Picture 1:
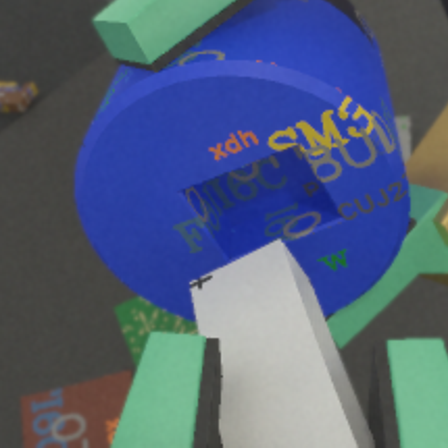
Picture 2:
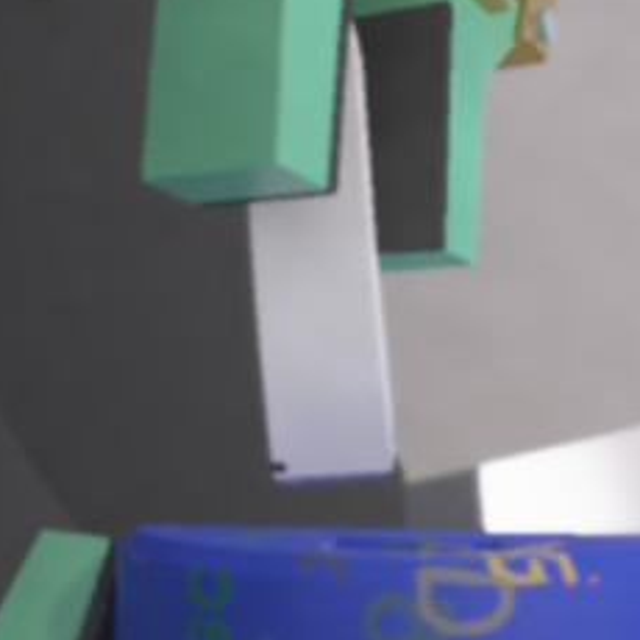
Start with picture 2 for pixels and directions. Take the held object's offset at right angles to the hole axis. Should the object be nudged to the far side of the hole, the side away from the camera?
No

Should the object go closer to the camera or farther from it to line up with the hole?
Closer

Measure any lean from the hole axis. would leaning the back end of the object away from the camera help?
yes

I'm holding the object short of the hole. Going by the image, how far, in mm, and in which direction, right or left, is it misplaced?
6.8 mm, left

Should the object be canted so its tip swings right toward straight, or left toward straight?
Left

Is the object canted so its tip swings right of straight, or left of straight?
Right
